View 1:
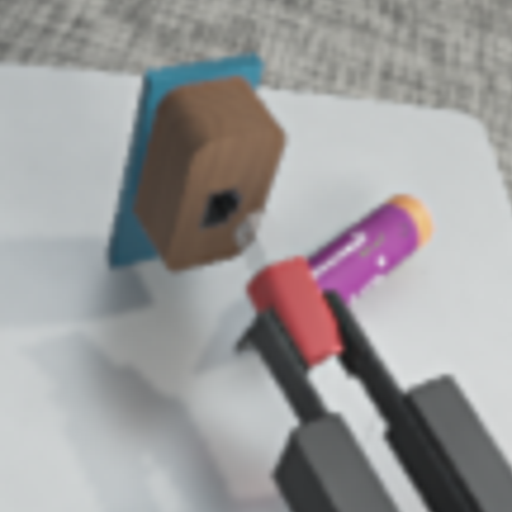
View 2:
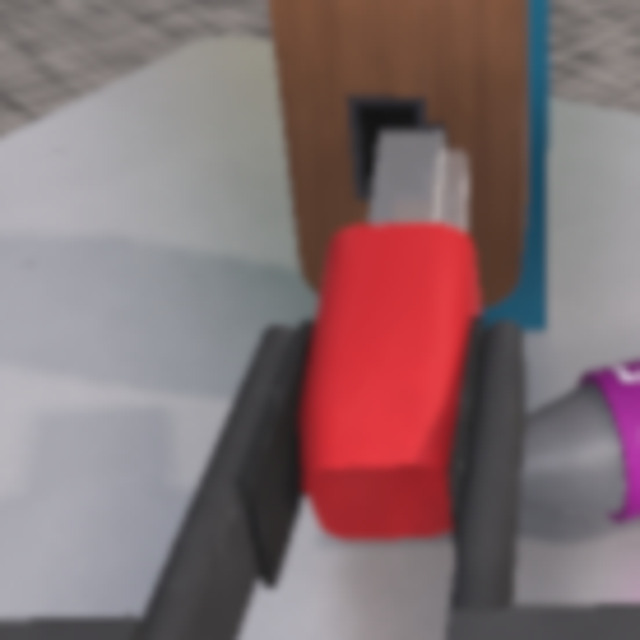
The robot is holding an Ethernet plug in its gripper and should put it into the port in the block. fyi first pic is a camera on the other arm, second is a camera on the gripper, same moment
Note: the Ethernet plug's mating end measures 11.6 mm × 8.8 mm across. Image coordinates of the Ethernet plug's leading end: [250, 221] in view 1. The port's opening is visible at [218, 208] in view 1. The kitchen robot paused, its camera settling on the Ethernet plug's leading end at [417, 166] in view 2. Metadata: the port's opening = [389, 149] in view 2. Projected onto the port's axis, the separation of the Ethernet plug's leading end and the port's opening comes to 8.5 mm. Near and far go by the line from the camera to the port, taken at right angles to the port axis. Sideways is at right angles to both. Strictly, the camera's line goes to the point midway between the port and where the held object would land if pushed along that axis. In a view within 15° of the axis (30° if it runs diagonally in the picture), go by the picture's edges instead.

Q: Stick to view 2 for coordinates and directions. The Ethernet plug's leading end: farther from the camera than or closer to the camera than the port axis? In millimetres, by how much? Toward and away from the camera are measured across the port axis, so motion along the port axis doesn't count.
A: 4 mm closer
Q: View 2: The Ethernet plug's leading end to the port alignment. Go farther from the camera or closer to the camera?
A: farther
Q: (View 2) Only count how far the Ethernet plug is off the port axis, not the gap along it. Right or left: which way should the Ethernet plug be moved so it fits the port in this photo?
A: left
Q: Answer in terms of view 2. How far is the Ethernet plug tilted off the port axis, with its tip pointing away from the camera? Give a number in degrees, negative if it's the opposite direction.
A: -16
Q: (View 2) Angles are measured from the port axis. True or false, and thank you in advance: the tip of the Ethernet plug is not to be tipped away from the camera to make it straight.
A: False
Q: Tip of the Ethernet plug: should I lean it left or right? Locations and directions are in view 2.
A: Right.
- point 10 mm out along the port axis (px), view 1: [235, 235]
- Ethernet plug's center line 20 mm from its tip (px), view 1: [281, 288]
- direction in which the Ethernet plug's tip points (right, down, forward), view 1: [-0.35, -0.89, 0.30]
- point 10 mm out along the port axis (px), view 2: [375, 191]
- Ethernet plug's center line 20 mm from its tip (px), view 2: [403, 309]
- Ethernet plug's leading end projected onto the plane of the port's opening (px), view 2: [427, 132]
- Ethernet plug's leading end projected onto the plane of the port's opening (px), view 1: [235, 199]
